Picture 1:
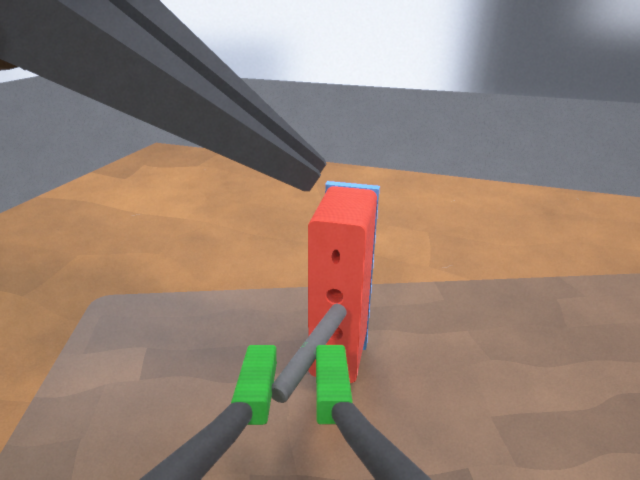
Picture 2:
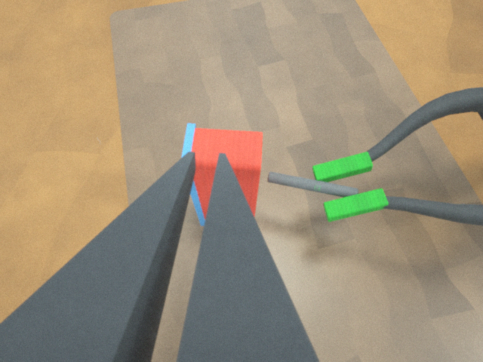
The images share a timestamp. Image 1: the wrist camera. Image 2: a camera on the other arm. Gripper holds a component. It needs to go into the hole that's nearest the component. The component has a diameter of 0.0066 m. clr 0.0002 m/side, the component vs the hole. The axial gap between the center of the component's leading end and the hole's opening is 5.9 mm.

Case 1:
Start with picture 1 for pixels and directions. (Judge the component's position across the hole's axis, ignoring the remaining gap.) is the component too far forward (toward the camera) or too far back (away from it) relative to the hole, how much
too far back, 1 mm
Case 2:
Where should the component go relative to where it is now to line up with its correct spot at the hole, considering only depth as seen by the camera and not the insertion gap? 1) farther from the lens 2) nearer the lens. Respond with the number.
2
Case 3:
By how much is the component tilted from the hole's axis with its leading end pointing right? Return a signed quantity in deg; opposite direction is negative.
12
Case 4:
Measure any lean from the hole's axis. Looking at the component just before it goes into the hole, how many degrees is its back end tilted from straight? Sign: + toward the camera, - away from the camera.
+2°
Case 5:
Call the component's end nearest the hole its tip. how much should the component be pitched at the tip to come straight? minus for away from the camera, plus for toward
+2°
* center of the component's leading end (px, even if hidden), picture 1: (339, 310)
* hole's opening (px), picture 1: (334, 296)
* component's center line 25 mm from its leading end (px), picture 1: (313, 345)
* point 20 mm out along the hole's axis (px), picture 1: (324, 328)
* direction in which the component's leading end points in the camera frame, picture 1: [0.41, -0.37, 0.83]
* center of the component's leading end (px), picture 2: (268, 176)
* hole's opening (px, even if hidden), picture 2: (258, 179)
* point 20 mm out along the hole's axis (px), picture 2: (292, 181)
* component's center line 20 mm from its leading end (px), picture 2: (302, 183)
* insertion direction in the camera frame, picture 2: [-1.00, -0.06, 0.02]
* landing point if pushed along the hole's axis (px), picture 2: (258, 176)
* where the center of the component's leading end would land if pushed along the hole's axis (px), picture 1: (342, 301)
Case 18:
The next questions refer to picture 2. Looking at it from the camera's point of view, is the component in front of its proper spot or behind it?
behind
